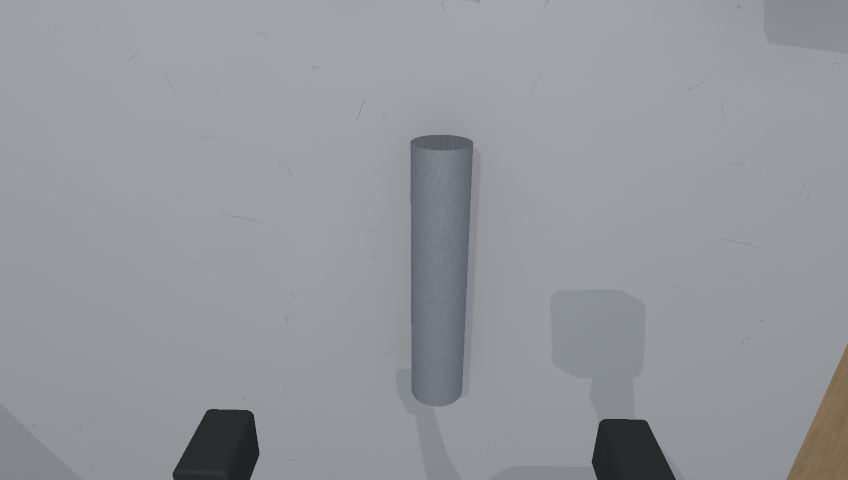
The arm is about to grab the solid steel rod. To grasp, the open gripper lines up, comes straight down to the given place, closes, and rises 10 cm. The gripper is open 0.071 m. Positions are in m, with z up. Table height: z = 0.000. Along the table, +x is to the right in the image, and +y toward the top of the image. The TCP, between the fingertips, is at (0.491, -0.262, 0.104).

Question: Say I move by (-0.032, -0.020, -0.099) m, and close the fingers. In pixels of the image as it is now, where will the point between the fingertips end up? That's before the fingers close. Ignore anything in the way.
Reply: (348, 286)

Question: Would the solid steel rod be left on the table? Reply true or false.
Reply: true

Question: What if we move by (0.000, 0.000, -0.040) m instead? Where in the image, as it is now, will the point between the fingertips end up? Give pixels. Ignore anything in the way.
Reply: (427, 328)

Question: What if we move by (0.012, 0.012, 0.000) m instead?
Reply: (487, 391)
